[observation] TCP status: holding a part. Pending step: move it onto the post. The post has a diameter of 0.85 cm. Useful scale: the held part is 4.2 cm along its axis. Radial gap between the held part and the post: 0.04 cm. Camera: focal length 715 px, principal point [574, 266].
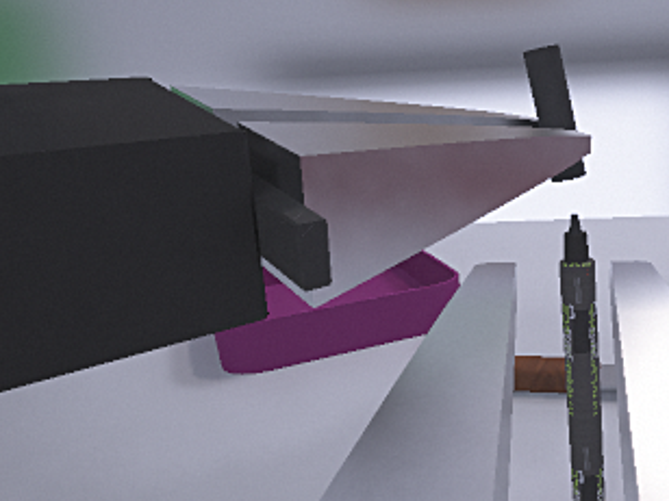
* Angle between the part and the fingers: 86°
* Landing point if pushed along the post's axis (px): [570, 213]

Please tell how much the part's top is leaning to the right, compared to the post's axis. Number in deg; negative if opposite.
-9
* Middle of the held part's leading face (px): [569, 178]
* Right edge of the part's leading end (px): [586, 174]
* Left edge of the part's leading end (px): [551, 182]
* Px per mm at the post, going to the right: 3.0
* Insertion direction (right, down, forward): [0.05, 0.96, 0.28]
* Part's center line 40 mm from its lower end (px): [542, 54]

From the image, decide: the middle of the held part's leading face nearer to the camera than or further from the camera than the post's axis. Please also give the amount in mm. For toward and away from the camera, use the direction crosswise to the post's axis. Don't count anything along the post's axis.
Hard to tell from this view: probably between 4 mm nearer and 11 mm further. A closer look or another angle would help.
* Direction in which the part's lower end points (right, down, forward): [0.21, 0.95, 0.22]
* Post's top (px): [574, 214]
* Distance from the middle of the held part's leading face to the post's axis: 3 mm
